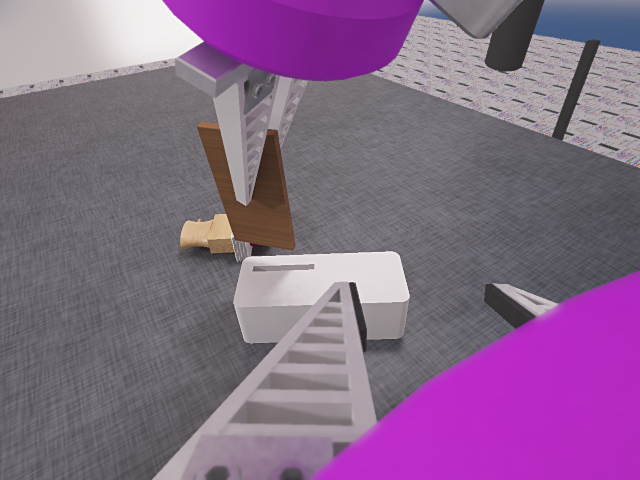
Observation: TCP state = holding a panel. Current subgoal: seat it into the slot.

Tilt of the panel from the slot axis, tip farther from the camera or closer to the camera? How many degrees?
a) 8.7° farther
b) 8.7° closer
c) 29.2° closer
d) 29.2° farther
a
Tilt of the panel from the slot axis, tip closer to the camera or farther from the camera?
farther
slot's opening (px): [283, 267]
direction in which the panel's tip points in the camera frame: [0.06, 0.66, 0.75]
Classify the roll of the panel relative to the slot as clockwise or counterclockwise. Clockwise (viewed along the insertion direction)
clockwise
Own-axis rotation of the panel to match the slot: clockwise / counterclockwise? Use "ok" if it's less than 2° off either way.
counterclockwise
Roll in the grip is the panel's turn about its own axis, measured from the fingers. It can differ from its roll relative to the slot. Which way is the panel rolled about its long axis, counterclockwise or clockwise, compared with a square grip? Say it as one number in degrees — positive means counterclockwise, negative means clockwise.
11.0
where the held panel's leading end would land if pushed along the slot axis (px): [268, 261]
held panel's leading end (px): [265, 242]
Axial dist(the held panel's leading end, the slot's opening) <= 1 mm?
no
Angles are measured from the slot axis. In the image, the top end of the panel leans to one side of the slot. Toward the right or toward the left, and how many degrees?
Toward the left, 2.5°
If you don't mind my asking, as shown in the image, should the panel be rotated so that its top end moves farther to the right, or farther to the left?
Its top end should move 2.5° farther to the right.
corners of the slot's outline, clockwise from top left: [253, 266], [314, 264], [314, 269], [252, 271]
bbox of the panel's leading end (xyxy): [234, 235, 295, 251]
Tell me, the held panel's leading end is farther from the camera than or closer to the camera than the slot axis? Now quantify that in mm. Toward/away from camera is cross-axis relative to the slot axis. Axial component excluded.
farther, 9 mm
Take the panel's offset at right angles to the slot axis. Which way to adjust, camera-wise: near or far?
Near.
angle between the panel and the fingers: 20.6°
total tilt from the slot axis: 9.1°
